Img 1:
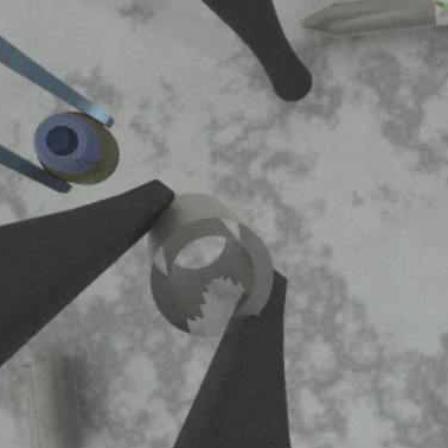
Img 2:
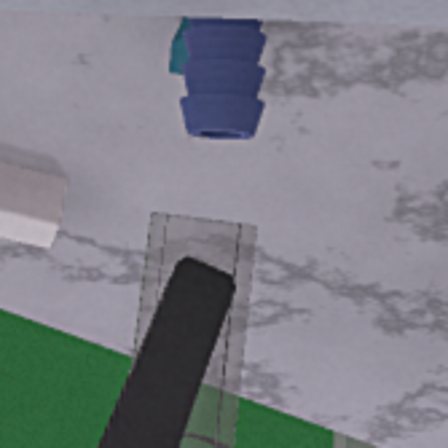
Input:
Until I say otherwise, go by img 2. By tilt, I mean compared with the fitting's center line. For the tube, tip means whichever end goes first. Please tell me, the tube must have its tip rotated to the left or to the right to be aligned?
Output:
To the left.
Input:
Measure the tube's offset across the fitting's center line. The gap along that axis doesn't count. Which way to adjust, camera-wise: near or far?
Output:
Near.
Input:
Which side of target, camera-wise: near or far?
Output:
Far.
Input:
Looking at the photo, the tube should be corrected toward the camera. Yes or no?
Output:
Yes
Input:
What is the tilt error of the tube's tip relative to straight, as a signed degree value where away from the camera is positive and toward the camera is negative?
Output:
-5°
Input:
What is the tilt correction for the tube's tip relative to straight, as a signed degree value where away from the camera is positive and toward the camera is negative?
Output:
+5°
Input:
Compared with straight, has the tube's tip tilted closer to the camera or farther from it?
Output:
Closer to the camera.
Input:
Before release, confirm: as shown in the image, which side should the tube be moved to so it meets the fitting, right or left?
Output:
Right
